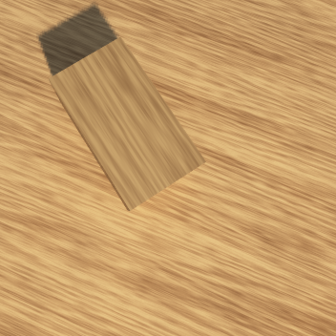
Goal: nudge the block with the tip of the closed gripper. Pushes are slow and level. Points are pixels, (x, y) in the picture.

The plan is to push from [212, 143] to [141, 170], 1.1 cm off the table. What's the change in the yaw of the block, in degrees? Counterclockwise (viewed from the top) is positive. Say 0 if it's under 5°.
-34
